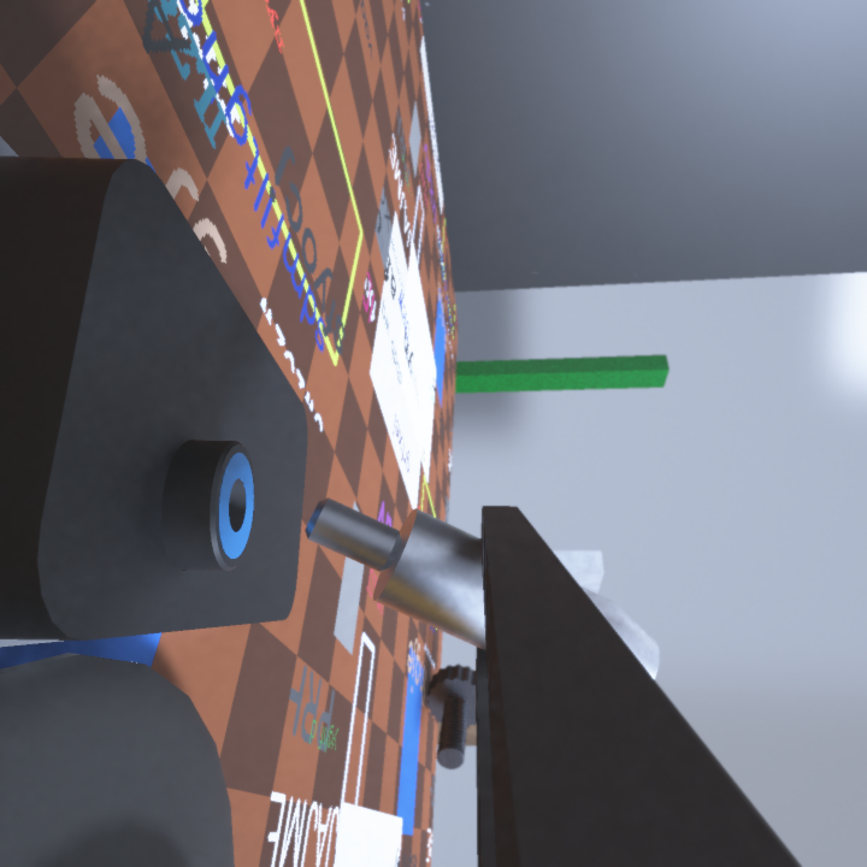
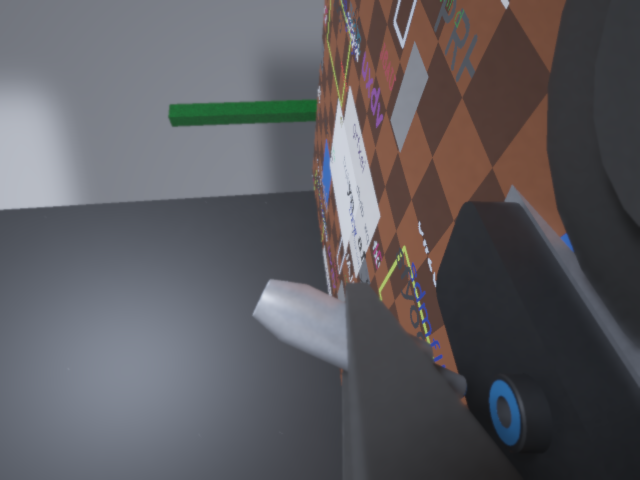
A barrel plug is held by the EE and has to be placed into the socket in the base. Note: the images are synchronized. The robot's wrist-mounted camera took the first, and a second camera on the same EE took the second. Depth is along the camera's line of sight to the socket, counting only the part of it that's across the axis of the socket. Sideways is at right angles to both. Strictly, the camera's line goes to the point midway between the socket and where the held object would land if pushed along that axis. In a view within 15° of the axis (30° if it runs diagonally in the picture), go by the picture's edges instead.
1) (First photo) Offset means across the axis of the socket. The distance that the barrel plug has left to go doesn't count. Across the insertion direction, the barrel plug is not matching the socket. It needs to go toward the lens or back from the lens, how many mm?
Toward the lens, 4.1 mm.
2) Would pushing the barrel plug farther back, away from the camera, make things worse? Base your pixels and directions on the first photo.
Yes
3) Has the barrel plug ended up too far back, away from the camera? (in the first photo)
Yes
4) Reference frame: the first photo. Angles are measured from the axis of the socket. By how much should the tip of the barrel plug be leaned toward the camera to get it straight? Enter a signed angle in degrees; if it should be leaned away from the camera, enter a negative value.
-10°
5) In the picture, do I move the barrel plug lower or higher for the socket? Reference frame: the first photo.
Move it higher in the picture.
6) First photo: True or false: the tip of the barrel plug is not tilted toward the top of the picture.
False
